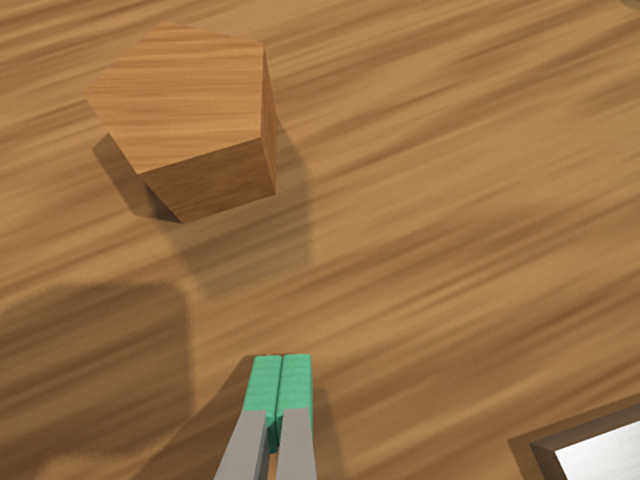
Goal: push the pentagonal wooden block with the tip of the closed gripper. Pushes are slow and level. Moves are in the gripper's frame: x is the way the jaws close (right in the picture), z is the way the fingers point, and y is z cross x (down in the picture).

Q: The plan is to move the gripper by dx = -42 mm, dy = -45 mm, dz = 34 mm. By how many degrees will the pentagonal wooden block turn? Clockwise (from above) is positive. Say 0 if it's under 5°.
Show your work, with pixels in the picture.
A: The push goes from (284, 371) to (141, 176).
In the picture, it goes mostly up.
The center of mass is at (200, 127). Projected to the push's height, it's at (208, 143).
The push's line passes left of the center of mass.
Pushing up, left of the center of mass, turns it clockwise.
Answer: 34
